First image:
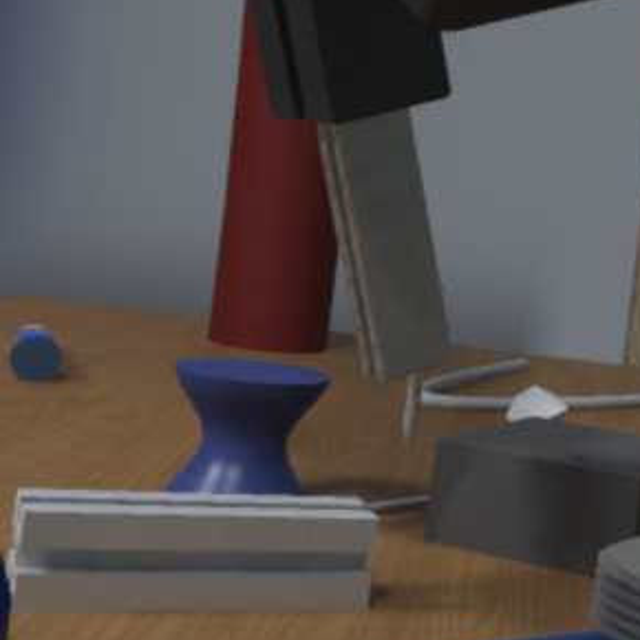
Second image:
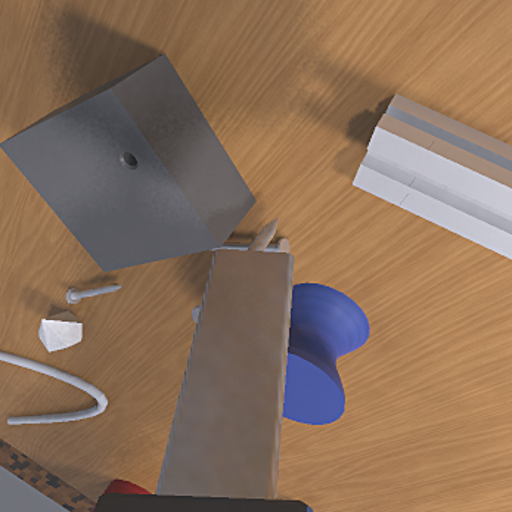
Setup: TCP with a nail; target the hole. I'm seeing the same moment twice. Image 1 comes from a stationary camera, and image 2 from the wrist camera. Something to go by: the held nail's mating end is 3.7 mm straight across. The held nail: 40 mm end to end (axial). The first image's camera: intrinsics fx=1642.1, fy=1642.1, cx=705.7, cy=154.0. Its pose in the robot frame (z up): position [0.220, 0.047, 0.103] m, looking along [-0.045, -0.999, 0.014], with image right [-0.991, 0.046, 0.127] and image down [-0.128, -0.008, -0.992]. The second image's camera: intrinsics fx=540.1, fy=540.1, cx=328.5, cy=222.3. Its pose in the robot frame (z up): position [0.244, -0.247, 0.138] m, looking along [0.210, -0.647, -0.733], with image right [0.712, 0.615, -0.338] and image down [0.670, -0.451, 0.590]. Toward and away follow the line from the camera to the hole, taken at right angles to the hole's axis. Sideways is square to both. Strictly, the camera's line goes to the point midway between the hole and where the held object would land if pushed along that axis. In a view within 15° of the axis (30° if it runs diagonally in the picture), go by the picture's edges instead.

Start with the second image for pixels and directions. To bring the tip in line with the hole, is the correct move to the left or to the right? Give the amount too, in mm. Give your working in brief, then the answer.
Tip at (277, 218), hole at (128, 160)
Gap along the axis ≈ 2.3 mm
Pushed straight in, it lands at (280, 213)
Its miss has a component of 147.3 px to the right
Scale that way ≈ 3.45 px/mm
Offset = 147.3 / 3.45 = 42.7 mm
Final answer: 42.7 mm left
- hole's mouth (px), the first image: (583, 458)
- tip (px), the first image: (406, 447)
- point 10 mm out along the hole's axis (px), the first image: (588, 419)
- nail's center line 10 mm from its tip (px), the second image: (262, 240)
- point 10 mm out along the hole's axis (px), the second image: (107, 177)
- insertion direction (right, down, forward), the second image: [0.34, -0.59, 0.73]
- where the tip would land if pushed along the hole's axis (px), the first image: (405, 456)
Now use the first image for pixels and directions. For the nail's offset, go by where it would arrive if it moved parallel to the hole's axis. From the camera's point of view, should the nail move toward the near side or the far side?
Toward the far side.
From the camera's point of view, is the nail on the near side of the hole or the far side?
The near side.
